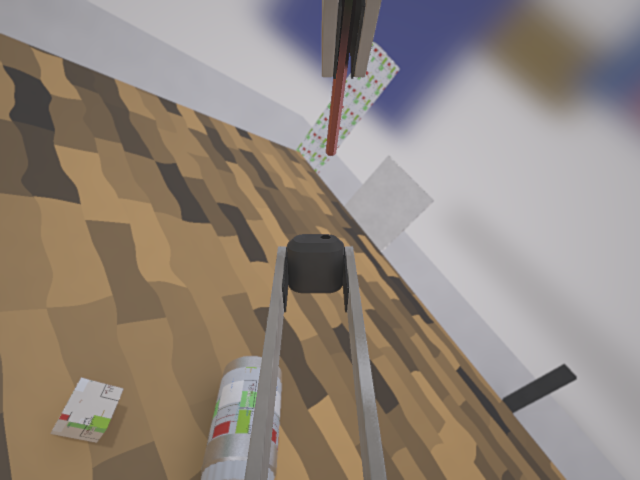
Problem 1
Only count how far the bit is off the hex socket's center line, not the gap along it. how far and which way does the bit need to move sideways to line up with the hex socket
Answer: 1.3 mm left

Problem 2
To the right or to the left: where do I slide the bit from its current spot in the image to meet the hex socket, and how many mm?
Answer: To the left, 1.3 mm

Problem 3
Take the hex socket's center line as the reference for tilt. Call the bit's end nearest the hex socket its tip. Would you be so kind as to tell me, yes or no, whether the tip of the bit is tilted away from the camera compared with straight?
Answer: Yes

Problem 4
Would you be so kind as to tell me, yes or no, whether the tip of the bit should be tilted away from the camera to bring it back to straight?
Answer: No

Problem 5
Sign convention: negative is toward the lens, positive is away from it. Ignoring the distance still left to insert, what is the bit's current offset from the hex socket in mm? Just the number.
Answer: 8.6

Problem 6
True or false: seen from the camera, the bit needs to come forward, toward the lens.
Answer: True

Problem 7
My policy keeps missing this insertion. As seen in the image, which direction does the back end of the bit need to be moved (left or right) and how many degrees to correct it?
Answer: Left, 5 degrees

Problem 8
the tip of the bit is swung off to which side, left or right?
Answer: left

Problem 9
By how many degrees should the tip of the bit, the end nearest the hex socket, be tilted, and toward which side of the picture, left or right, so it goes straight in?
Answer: 5° to the right
